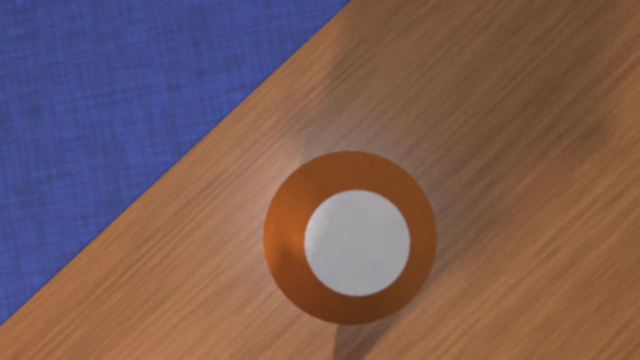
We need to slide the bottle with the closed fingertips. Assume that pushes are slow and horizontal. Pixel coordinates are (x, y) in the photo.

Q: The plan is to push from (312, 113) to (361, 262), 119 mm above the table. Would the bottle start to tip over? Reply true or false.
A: true
